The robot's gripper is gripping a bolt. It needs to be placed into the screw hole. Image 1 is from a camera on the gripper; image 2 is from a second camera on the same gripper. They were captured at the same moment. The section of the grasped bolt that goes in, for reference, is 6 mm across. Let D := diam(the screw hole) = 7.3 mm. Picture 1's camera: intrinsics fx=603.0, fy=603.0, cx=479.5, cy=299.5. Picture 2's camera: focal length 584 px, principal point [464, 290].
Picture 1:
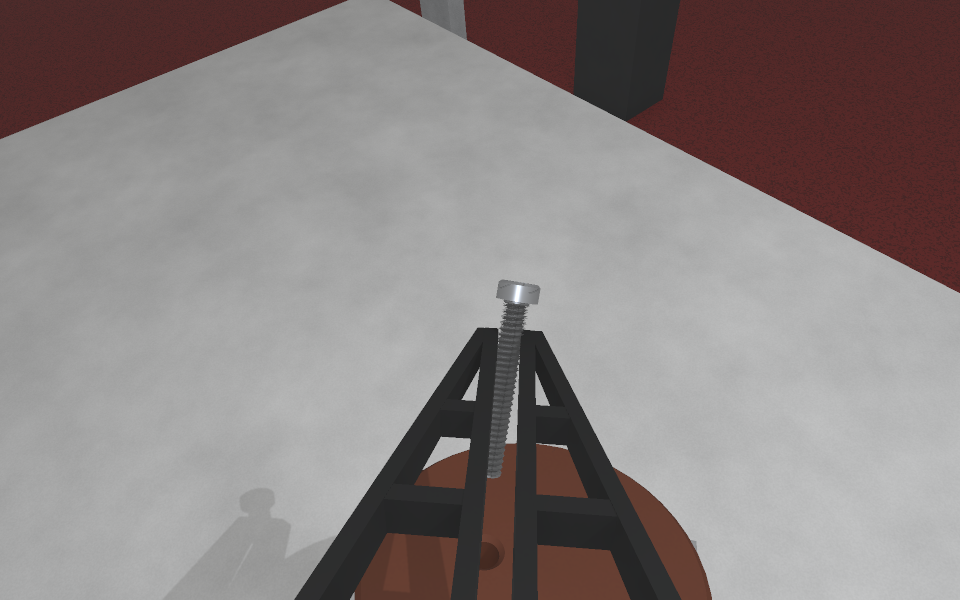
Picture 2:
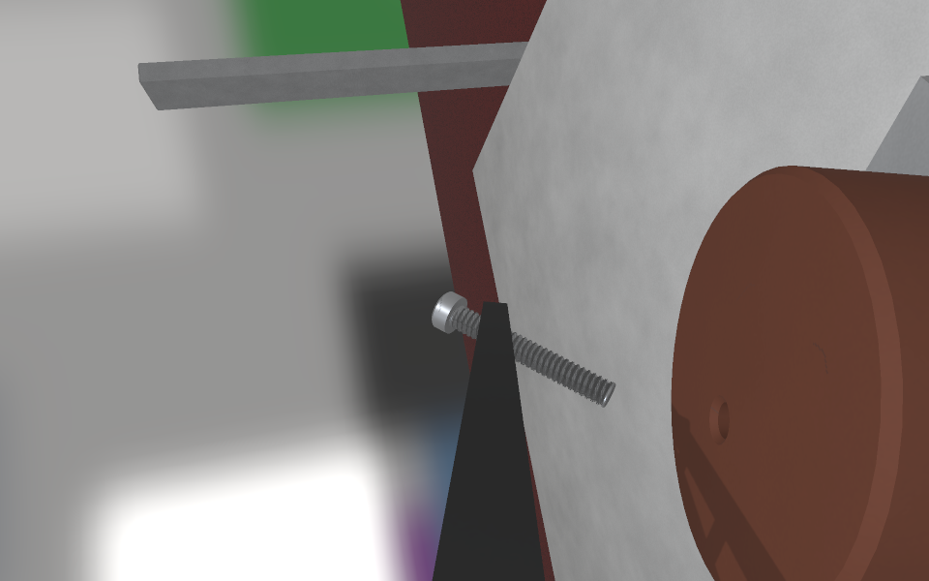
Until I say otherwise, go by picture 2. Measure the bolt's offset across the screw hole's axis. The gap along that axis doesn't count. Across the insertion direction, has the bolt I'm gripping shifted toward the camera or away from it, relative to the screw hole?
It has shifted away from the camera.

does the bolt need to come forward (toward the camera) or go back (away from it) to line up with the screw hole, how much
forward, 3.3 mm

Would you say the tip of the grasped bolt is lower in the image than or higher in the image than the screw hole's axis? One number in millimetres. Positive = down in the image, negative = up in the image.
-2.8

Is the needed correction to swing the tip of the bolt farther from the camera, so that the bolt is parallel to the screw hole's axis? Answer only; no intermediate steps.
Yes

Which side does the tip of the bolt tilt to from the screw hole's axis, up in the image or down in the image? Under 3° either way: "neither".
Down

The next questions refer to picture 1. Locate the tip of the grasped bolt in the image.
[487, 473]

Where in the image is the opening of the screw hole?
[484, 551]

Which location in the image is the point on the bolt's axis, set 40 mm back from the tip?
[517, 296]

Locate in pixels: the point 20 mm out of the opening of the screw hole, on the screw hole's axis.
[486, 492]

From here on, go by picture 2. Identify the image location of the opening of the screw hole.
[719, 419]

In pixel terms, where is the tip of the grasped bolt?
[610, 395]

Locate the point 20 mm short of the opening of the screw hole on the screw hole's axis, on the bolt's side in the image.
[619, 410]

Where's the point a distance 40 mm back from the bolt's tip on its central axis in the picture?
[452, 313]

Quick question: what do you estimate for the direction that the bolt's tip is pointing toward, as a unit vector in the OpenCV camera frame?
[0.83, 0.41, -0.38]

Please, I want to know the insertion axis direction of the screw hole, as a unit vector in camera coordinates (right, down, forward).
[1.00, 0.09, -0.03]

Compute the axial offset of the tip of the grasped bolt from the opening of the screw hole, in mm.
21.2 mm

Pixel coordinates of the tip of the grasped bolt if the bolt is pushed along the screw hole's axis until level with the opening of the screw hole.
[712, 405]

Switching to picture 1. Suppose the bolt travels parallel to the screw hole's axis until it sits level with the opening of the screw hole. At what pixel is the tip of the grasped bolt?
[485, 536]

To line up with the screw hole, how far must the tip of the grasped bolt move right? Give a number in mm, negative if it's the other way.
-0.1
